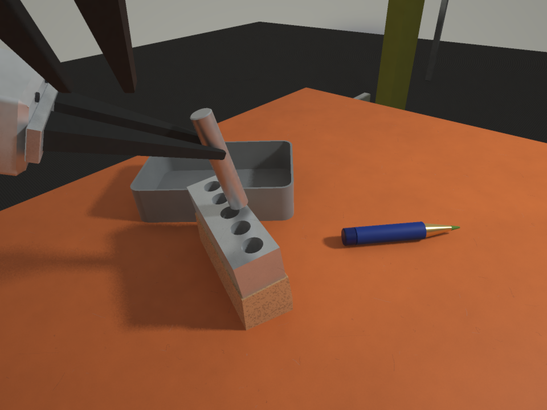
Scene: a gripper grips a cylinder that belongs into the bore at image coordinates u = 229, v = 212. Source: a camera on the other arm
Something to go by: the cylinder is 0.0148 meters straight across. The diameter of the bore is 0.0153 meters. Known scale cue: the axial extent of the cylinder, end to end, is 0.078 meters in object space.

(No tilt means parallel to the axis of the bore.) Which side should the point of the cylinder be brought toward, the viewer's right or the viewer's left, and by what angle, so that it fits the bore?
The viewer's left, 6°

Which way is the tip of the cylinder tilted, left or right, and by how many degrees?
Right, 6 degrees

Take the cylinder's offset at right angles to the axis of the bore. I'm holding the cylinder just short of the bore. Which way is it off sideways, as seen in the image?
Right.

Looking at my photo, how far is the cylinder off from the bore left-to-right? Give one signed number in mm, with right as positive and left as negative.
+9 mm

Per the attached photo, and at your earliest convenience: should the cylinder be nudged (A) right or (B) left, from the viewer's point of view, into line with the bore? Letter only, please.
B
